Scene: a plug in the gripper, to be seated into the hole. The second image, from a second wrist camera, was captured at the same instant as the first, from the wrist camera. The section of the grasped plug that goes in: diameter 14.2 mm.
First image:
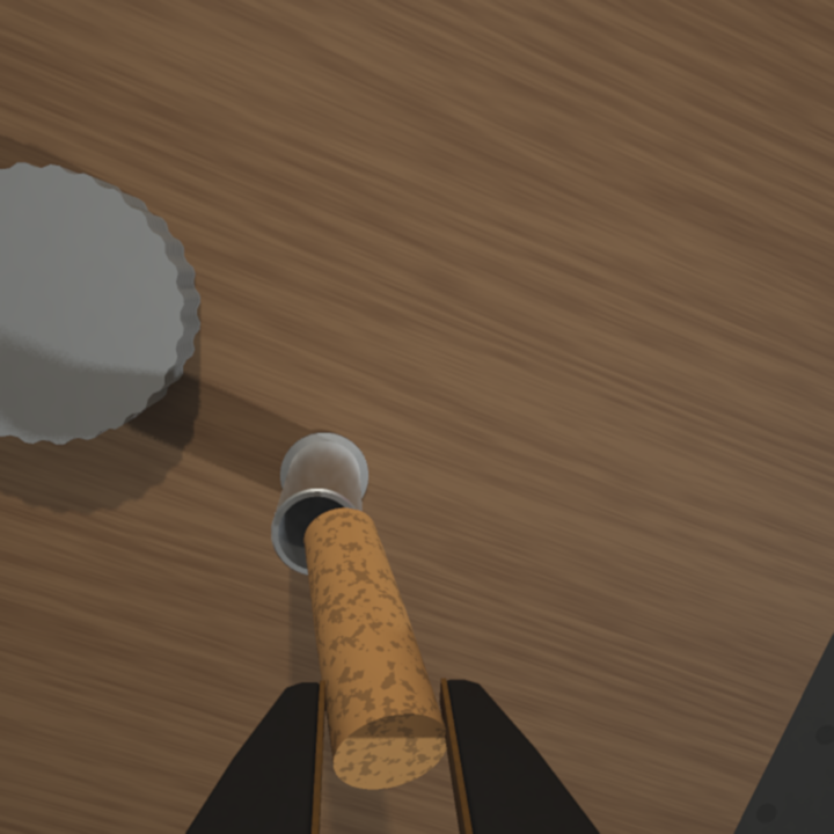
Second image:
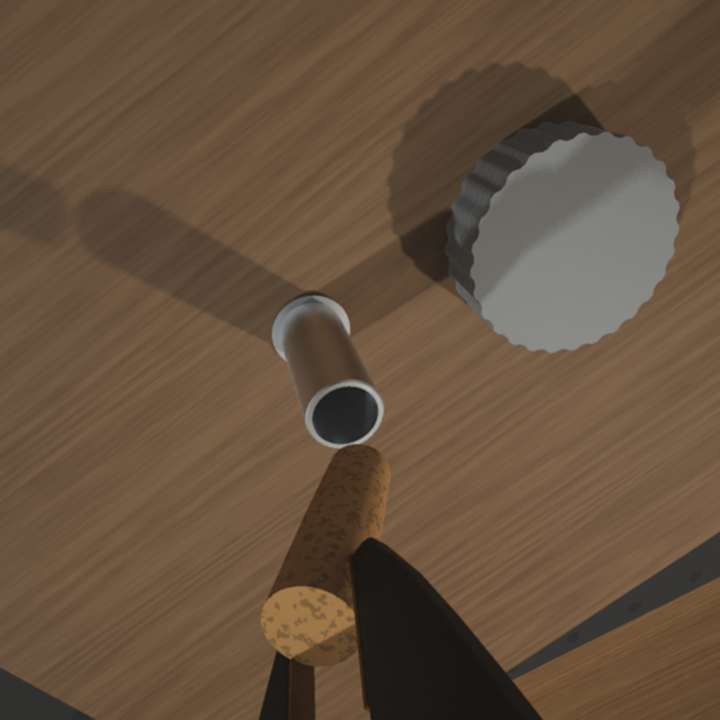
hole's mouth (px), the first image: [317, 533]
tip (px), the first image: [340, 536]
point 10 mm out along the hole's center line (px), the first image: [314, 552]
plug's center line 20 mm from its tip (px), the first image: [360, 622]
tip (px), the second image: [360, 470]
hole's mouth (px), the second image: [345, 415]
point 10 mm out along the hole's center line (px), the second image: [356, 441]
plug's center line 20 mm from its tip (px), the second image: [340, 531]
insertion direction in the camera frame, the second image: [-0.23, -0.45, 0.86]
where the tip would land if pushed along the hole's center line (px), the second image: [347, 437]
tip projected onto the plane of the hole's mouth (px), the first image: [341, 515]
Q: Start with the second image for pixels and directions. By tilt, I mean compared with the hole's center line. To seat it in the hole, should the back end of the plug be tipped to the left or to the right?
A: right
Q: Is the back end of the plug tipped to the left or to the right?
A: left
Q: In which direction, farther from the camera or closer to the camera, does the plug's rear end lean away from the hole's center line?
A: closer
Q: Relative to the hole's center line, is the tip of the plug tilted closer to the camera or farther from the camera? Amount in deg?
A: 12° farther
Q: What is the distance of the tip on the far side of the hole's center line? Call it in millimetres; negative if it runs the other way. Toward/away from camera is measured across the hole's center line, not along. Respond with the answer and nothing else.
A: +6
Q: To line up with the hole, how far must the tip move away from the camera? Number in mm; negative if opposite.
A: -6
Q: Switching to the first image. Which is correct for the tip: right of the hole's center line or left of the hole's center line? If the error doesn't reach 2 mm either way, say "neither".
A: right
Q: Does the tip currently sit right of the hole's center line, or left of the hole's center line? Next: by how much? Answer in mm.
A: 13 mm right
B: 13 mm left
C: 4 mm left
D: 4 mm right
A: D
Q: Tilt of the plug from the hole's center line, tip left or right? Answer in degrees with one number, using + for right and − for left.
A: -11
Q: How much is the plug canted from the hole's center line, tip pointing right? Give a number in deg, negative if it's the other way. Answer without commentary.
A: -11
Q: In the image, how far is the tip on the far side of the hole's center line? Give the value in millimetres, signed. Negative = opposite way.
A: -4
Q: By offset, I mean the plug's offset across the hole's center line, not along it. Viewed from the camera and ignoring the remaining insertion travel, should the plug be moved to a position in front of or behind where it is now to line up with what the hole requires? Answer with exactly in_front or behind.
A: behind
